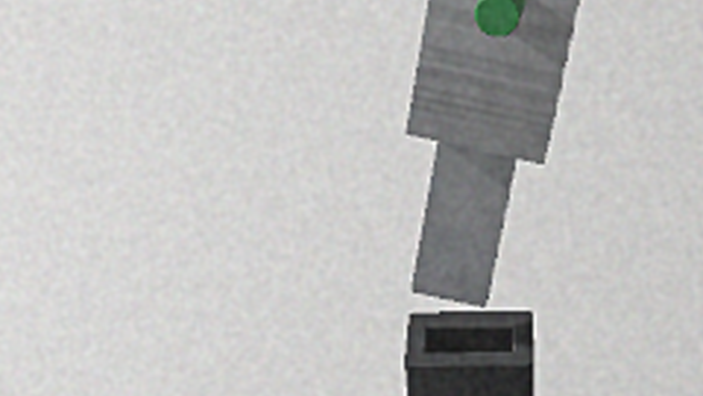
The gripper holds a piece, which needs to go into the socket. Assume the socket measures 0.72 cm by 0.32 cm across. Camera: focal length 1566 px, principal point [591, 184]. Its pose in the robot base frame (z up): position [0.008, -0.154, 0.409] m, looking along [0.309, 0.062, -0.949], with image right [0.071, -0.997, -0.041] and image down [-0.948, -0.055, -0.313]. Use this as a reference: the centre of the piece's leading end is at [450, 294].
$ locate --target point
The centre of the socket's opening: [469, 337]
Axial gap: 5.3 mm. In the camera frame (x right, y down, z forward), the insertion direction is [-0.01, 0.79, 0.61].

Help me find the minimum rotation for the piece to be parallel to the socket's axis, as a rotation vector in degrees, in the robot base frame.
[-9, -14, 6]

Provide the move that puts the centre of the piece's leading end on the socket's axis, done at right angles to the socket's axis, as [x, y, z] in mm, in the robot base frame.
[0.4, -1.3, -0.3]

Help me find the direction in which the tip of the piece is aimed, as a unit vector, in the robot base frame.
[-0.73, 0.18, -0.66]

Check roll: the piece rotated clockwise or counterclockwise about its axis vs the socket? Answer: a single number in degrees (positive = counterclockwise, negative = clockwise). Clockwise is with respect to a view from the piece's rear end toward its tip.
-7.0

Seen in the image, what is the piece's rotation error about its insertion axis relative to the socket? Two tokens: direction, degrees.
clockwise 7.0

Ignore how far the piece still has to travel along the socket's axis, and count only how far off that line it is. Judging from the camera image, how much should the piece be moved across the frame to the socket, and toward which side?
1.4 mm toward the right

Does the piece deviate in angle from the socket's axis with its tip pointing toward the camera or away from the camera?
toward

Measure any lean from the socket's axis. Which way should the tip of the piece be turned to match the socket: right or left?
Right
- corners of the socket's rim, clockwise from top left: [428, 325], [512, 324], [512, 350], [426, 351]
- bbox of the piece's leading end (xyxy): [410, 279, 489, 308]
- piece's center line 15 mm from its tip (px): [481, 130]
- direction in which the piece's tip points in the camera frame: [-0.20, 0.89, 0.41]
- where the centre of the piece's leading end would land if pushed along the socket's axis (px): [453, 341]
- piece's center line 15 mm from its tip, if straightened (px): [440, 148]
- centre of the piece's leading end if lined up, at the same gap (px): [467, 290]
